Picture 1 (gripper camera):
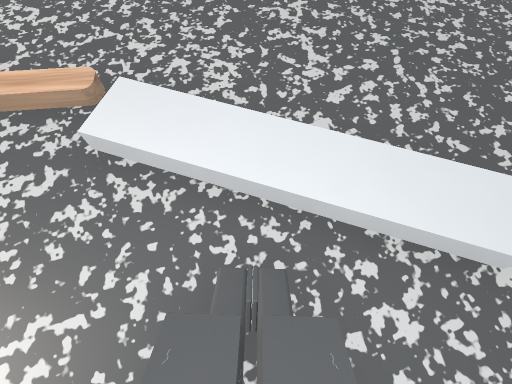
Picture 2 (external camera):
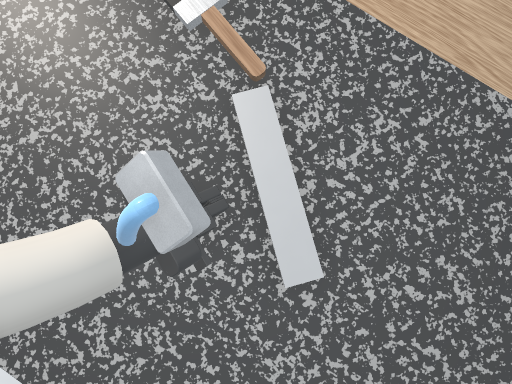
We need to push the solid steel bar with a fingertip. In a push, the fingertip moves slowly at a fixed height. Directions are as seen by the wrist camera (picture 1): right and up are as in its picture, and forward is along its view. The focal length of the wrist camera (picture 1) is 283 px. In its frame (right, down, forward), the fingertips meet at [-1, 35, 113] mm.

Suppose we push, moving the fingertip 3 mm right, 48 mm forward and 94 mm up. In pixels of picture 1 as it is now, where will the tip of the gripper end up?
[259, 88]

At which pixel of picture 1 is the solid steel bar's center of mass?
[290, 162]

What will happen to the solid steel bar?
It slides, and turns clockwise by about 30° (seen from above).

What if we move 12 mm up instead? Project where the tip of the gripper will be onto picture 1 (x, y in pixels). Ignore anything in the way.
[252, 251]

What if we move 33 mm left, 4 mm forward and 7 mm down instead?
[172, 293]

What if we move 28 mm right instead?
[322, 279]

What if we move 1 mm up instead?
[252, 277]

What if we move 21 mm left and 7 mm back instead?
[198, 285]

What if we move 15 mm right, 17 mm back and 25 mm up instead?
[295, 221]
